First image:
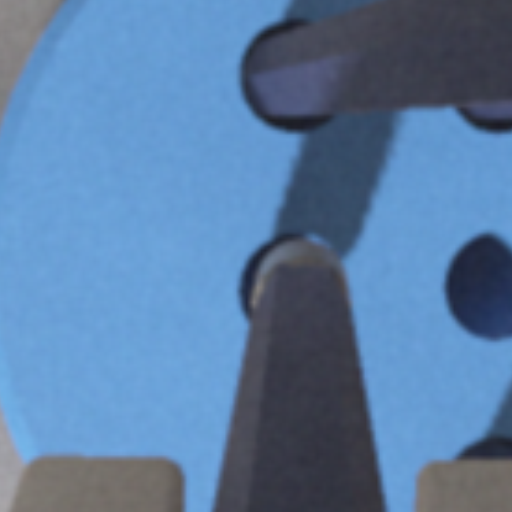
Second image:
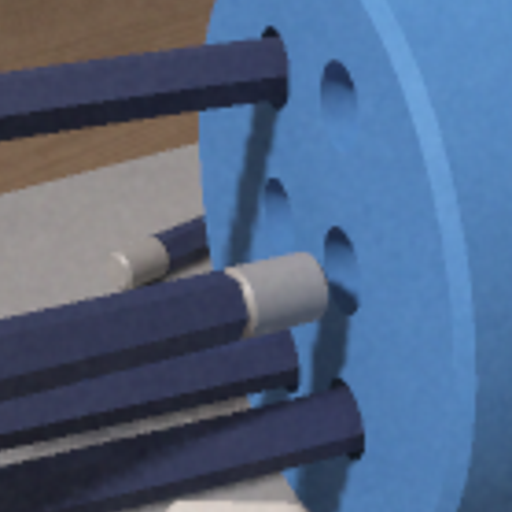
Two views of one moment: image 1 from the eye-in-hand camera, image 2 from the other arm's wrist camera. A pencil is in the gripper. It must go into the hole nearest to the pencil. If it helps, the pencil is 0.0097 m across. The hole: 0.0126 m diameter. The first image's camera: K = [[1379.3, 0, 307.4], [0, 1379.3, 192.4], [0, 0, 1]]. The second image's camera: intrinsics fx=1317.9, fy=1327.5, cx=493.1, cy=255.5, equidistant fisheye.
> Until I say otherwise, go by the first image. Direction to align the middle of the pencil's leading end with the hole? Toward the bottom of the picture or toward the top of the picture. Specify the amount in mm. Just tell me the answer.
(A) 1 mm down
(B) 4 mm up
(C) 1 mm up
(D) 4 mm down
A

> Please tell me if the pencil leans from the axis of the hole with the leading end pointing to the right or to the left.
right

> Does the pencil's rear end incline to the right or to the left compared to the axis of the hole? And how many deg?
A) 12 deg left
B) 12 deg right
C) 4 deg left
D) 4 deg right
A

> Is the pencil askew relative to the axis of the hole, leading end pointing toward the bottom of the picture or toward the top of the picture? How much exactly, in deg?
up, 4 deg

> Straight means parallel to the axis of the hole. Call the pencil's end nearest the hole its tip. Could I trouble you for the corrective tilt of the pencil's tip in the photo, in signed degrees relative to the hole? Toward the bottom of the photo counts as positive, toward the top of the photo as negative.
+4°

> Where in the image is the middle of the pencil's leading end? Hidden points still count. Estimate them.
[302, 283]

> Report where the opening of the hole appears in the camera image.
[294, 289]

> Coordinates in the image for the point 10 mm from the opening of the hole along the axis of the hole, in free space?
[313, 300]

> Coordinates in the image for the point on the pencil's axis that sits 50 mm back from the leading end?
[301, 405]

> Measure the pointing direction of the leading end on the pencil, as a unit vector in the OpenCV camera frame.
[0.00, -0.11, 0.99]

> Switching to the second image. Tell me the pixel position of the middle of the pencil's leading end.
[313, 285]

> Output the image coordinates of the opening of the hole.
[342, 271]

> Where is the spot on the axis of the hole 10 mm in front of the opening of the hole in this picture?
[275, 284]

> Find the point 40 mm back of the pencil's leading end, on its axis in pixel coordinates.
[49, 348]

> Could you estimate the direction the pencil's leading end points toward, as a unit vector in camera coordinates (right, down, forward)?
[0.73, -0.18, 0.66]

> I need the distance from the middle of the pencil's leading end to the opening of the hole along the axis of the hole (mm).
4 mm

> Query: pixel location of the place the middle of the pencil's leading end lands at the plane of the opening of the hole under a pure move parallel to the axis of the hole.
[342, 279]

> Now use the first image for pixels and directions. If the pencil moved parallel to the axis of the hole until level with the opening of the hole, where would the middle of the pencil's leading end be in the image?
[294, 278]
